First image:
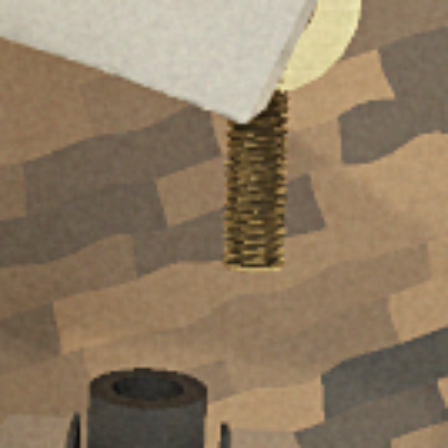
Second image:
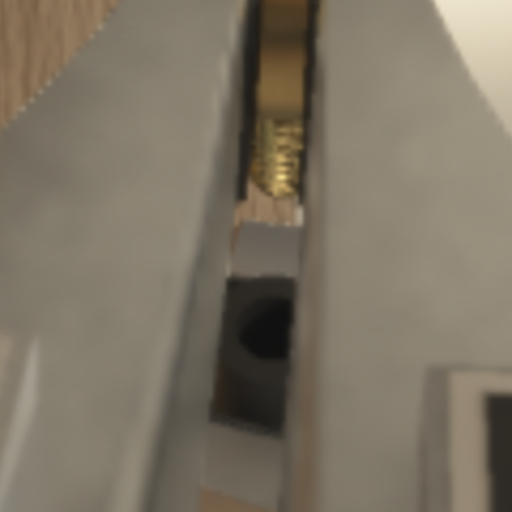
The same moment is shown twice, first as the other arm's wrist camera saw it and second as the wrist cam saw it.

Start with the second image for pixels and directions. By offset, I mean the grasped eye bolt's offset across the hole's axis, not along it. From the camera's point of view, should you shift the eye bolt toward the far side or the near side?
The near side
